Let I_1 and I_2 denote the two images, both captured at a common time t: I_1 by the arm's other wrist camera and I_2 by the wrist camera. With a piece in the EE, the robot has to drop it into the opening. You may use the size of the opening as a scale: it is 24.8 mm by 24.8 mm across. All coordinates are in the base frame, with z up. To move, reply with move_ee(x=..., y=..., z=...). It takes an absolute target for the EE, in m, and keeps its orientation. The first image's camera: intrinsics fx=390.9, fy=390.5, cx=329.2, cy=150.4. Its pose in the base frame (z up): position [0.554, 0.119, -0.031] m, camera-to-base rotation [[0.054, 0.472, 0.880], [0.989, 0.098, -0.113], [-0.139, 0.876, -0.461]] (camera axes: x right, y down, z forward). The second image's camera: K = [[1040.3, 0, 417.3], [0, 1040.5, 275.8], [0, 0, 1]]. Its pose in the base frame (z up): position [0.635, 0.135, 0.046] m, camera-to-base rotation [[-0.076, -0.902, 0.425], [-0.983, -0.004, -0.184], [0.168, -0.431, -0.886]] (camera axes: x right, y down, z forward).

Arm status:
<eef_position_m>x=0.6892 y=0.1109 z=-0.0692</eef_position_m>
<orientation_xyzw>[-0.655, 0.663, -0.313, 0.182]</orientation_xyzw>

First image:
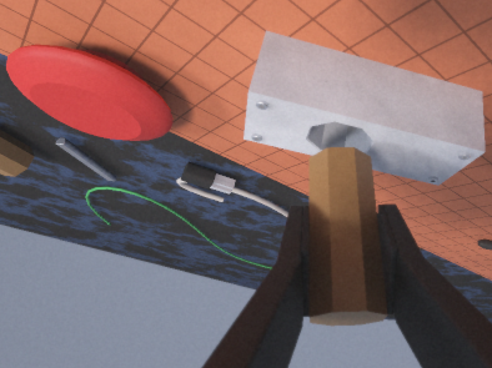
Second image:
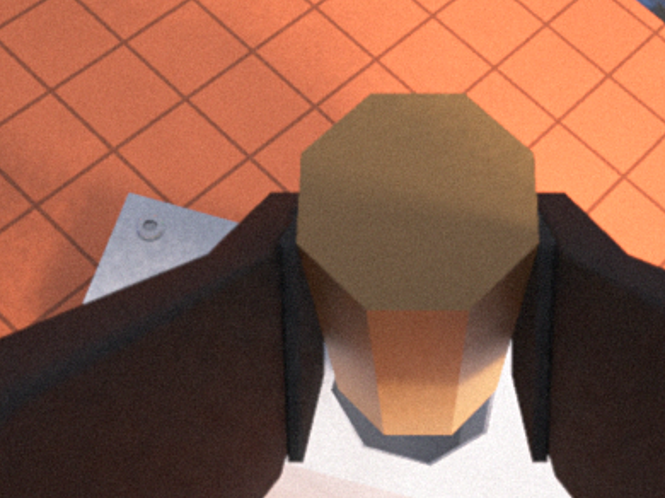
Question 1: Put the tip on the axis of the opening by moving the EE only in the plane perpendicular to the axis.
move_ee(x=0.6893, y=0.1096, z=-0.0692)

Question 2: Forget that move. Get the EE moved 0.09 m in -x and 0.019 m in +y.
move_ee(x=0.5992, y=0.1299, z=-0.0692)
